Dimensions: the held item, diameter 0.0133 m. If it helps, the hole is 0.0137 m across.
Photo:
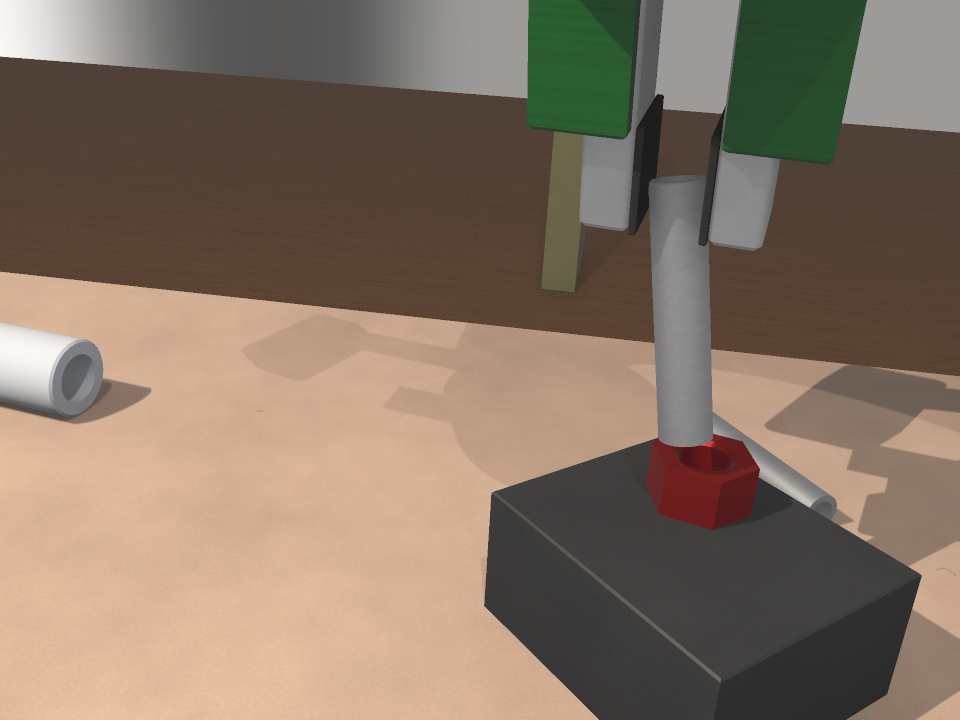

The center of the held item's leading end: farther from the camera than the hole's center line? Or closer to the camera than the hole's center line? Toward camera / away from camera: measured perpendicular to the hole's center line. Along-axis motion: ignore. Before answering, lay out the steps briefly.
Tip at [685, 436], hole at [705, 454]
Gap along the axis ≈ 8.9 mm
Pushed straight in, it lands at [680, 467]
Its miss has a component of 17.2 px closer to the camera
Scale that way ≈ 1.92 px/mm
Offset = 17.2 / 1.92 = 9.0 mm
=> closer
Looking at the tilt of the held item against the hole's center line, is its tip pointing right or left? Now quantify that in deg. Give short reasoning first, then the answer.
Tip at [685, 436]
50 mm back along its center line: [679, 237]
If it were straight, that would be at [715, 244]
The difference has a component of 37.8 px left
At about 4.43 px/mm, that's 37.8 / 4.43 = 8.5 mm
Its top leans asin(8.5 / 50) = 10° that way, so its tip points right
=> 10° right
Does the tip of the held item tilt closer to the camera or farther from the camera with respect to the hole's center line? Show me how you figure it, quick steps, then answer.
If it were straight, the held item would be seen about 62° from end-on
It's seen about 68° from end-on
Its top leans 68 - 62 = 6° farther from the camera, so its tip points closer to the camera
=> closer
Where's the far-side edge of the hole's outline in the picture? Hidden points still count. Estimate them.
[706, 442]
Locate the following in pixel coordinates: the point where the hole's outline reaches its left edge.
[678, 449]
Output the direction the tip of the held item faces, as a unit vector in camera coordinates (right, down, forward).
[0.09, 0.95, 0.28]
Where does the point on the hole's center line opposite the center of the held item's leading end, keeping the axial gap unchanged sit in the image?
[710, 424]
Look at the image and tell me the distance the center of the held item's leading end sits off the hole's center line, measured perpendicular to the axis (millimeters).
10.5
